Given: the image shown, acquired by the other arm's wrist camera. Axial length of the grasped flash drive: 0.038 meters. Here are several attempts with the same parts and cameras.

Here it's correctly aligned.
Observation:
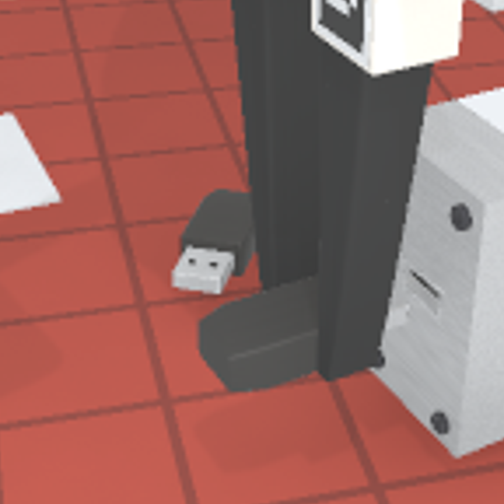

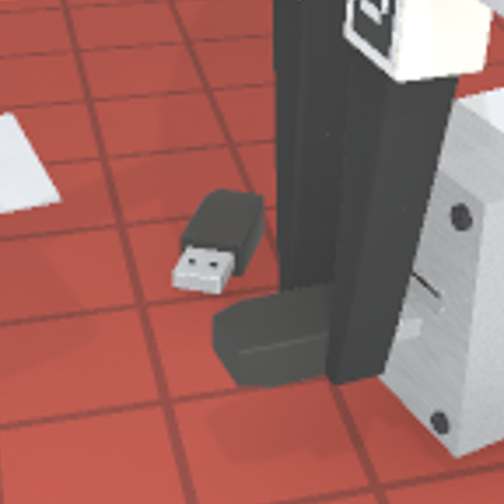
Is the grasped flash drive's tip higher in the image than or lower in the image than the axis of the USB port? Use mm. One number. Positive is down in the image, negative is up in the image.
3.3
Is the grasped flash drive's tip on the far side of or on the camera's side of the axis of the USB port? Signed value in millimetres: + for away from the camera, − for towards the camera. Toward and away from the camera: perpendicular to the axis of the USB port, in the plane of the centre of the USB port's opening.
2.6
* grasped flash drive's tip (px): [406, 310]
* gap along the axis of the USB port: 3.1 mm
